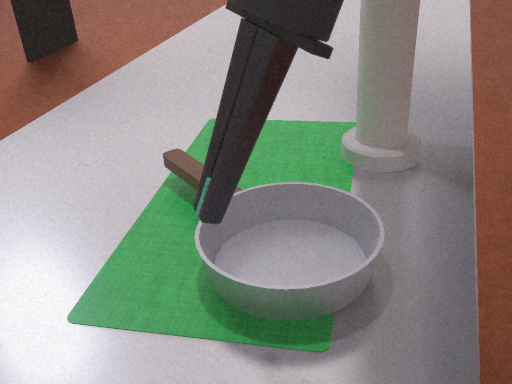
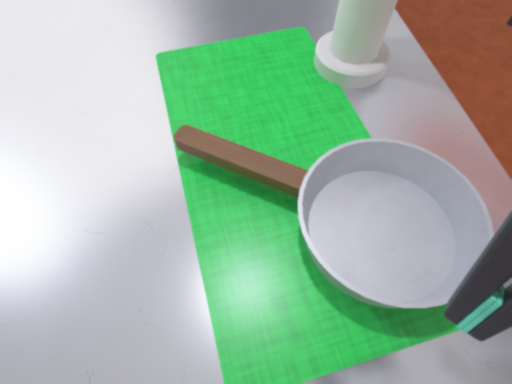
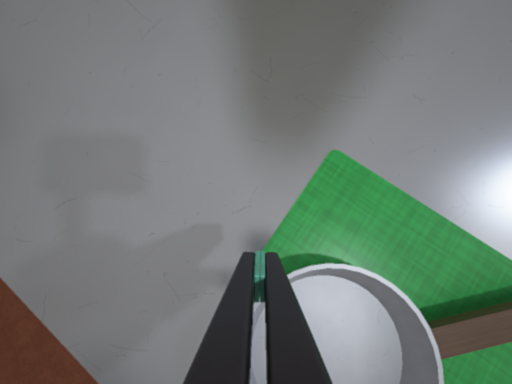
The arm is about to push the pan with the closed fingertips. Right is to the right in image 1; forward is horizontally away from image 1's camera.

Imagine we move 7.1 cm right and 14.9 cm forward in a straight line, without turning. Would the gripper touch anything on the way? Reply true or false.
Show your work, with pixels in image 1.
Path of the gripper's tip: [206, 217] to [301, 119]
Height above the table: 10.6 cm to 10.6 cm
Nothing is in the way.
Answer: false
